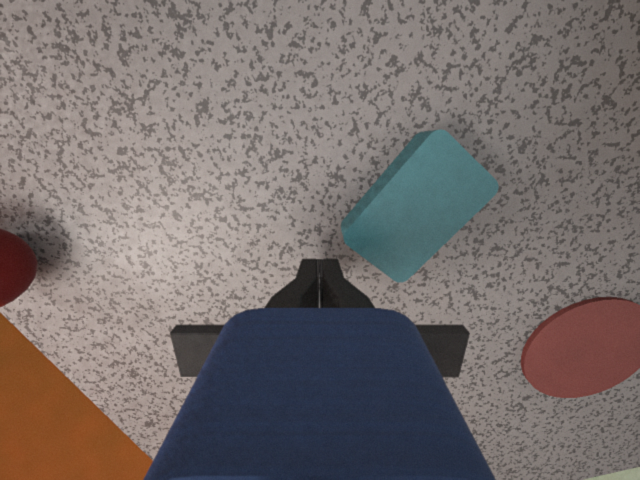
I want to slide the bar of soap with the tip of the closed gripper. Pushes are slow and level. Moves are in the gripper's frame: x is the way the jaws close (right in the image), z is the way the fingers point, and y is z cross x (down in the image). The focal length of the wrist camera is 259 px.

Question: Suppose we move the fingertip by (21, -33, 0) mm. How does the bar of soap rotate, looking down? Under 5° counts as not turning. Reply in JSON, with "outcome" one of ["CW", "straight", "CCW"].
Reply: {"outcome": "CW"}

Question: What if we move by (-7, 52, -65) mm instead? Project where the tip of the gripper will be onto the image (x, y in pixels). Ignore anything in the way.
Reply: (306, 431)

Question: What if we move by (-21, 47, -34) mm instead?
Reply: (284, 371)
